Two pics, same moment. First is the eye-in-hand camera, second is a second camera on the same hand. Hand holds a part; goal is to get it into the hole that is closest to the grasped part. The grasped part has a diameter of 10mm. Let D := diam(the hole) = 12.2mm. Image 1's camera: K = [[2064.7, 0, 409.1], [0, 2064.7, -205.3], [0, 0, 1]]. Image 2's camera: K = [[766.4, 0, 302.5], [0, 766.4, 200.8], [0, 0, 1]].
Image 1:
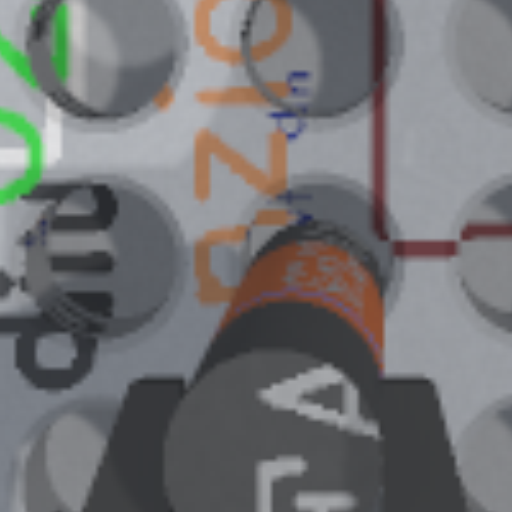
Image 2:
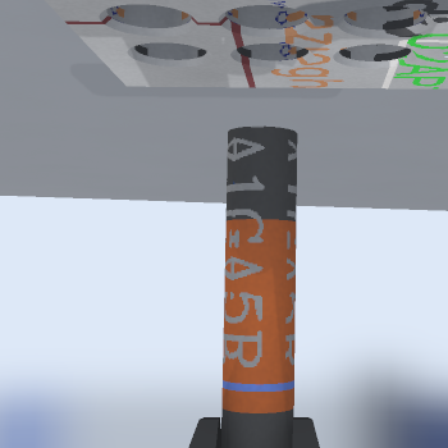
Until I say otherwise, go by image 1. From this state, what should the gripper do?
It's lined up and straight, so push it straight in.
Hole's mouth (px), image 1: (316, 262)
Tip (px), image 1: (314, 291)
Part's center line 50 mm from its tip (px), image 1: (277, 442)
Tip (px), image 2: (262, 133)
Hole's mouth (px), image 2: (267, 22)
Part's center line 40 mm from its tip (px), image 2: (257, 417)
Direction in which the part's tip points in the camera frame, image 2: [0.01, -0.99, 0.10]
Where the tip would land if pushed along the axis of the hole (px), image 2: (264, 22)
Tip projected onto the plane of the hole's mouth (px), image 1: (321, 262)

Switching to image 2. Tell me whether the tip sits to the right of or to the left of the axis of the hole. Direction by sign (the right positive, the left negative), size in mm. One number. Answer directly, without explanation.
-0.4

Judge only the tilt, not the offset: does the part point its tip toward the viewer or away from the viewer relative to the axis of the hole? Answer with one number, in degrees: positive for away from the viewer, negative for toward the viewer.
0
